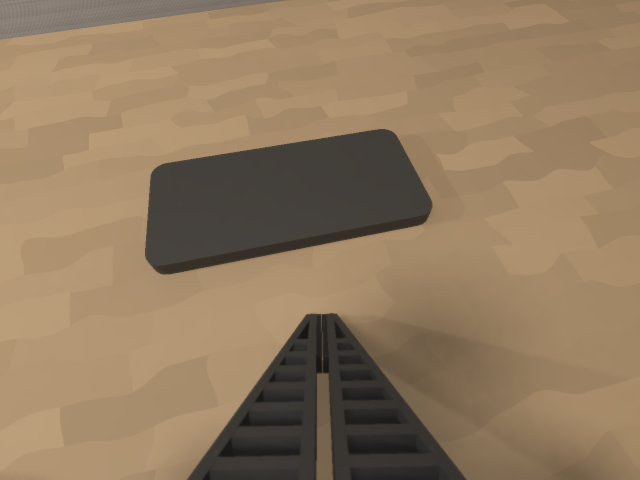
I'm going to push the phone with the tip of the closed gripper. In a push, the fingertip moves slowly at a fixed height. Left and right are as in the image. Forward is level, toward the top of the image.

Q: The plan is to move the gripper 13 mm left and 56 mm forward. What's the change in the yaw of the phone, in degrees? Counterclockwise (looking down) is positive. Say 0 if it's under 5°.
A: 0

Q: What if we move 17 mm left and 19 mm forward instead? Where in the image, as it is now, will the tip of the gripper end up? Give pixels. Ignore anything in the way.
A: (281, 279)

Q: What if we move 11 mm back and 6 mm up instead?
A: (321, 343)
